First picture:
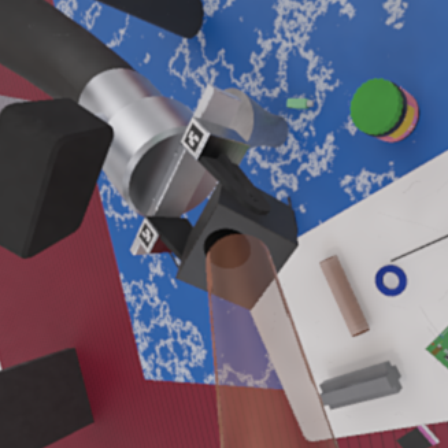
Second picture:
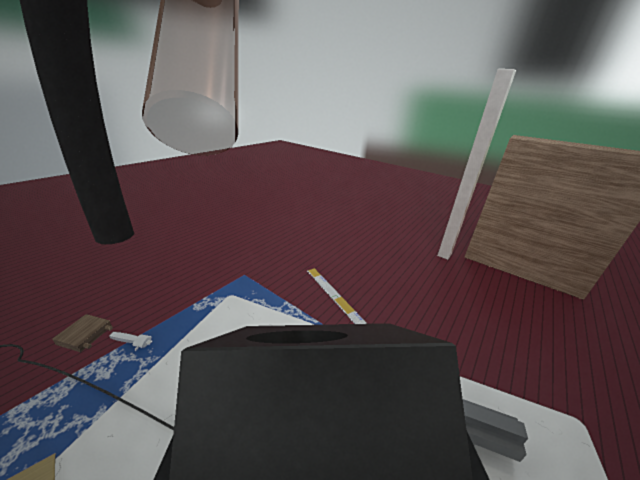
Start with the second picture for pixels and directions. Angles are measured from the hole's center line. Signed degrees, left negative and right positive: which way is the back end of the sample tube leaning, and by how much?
-3°
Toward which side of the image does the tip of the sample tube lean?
Right
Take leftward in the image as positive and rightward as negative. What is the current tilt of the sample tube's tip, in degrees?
-3°
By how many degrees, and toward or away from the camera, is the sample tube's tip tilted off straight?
9 degrees, toward the camera.
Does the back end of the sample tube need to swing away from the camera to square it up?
No
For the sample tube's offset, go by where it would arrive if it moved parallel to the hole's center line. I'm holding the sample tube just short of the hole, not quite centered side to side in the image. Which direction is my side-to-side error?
Leftward.
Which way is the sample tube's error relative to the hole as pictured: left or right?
Left
